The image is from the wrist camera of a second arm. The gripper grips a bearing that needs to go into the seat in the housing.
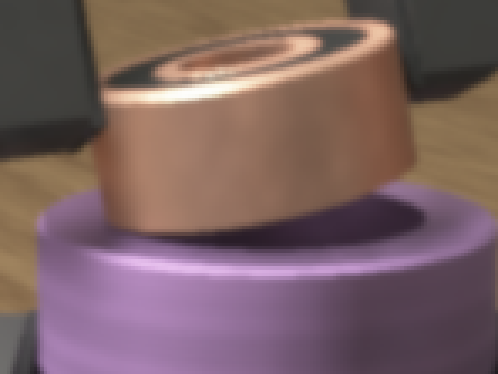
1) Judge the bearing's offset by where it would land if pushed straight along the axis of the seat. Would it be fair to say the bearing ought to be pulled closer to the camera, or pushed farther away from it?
pushed
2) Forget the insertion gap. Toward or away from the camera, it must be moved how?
Away from the camera
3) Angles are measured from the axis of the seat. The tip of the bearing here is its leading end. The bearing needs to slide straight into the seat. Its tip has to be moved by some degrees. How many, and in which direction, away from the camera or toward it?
2.3 degrees, toward the camera.
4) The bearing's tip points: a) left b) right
b
